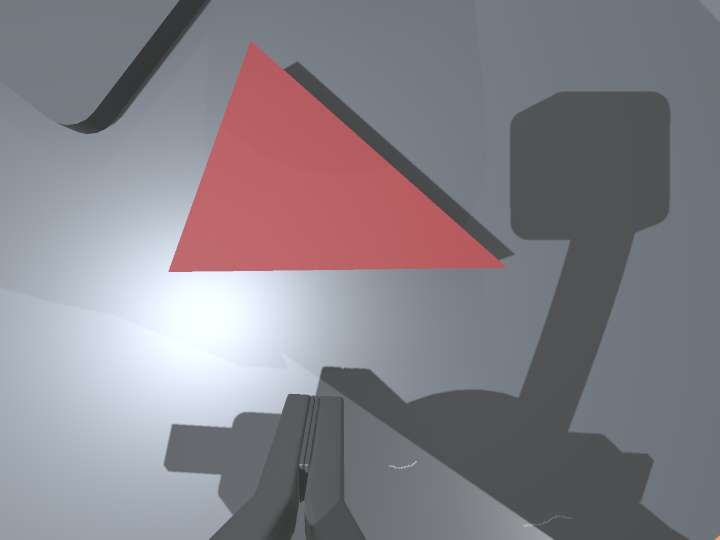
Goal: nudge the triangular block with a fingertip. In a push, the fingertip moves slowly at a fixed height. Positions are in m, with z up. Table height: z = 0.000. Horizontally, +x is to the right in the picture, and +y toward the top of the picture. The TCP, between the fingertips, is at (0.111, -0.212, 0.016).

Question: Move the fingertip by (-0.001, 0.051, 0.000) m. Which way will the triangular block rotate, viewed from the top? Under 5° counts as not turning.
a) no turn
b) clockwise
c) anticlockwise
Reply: a

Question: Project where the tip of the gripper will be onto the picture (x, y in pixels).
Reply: (311, 219)

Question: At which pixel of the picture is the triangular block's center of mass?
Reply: (313, 199)

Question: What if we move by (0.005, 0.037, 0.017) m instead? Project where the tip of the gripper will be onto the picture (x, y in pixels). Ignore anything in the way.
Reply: (327, 278)

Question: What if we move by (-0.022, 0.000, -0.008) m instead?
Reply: (242, 403)
